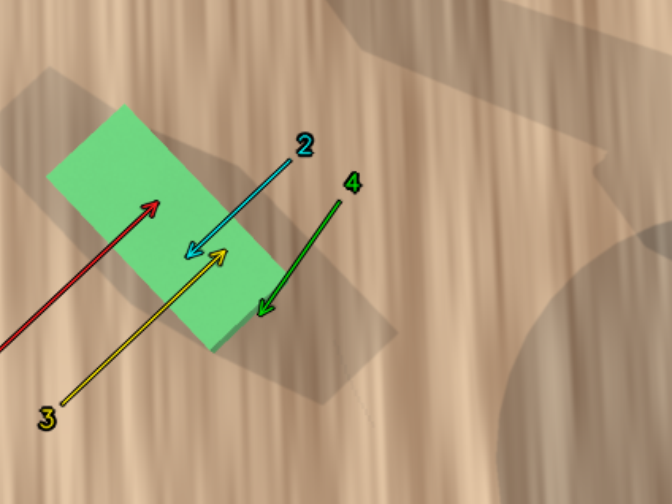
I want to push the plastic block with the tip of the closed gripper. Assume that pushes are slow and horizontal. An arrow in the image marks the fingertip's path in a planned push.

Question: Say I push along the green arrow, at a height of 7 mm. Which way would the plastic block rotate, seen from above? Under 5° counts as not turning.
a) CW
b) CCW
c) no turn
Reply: a

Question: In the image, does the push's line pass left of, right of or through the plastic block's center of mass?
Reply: Right of it

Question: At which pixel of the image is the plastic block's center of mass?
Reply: (170, 231)

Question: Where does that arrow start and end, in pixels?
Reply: From (339, 201) to (260, 314)
